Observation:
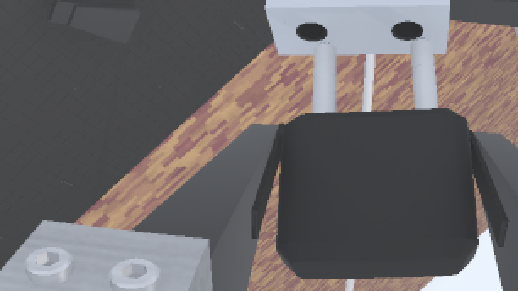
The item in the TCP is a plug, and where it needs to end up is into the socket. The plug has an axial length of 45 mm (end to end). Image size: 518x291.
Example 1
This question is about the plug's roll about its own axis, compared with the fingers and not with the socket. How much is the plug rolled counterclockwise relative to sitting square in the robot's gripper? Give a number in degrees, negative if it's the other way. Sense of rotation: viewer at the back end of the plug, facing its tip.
+5
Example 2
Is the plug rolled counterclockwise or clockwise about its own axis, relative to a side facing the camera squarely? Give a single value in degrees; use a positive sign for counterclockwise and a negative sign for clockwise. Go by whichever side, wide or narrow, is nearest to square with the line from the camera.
+1
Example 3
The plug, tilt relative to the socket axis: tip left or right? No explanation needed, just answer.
left
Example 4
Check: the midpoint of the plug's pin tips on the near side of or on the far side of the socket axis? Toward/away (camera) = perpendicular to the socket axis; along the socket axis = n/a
far side
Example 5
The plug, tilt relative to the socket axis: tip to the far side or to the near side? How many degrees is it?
0°
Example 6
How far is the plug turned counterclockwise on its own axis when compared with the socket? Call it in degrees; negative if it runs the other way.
0
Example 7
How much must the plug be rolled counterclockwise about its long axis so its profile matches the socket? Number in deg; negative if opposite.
0
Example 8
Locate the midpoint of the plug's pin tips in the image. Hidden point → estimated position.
(373, 45)
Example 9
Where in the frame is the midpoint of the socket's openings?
(359, 31)
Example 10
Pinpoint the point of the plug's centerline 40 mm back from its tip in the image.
(377, 242)
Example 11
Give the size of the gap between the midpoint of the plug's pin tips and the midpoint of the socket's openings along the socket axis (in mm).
2.4 mm
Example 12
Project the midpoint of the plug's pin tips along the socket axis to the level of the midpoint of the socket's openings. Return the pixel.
(373, 35)
